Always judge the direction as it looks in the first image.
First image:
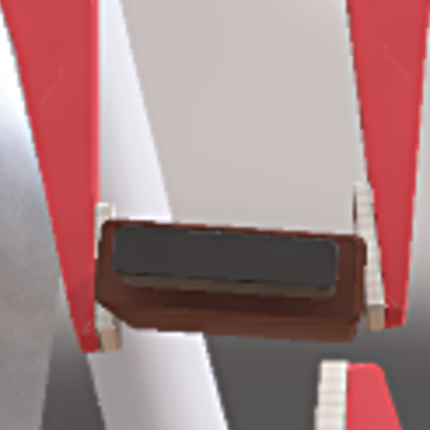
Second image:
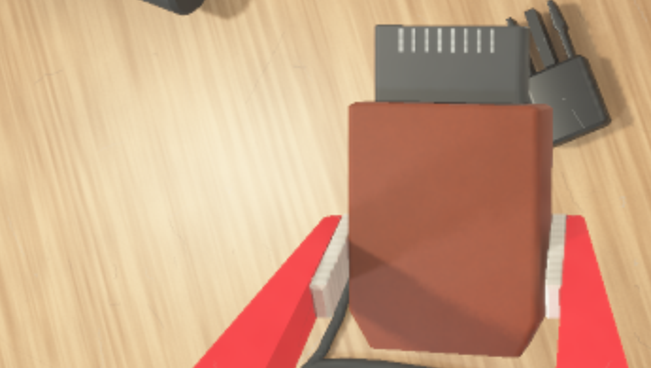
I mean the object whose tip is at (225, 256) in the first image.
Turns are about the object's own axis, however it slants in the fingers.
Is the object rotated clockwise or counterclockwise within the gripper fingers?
Clockwise
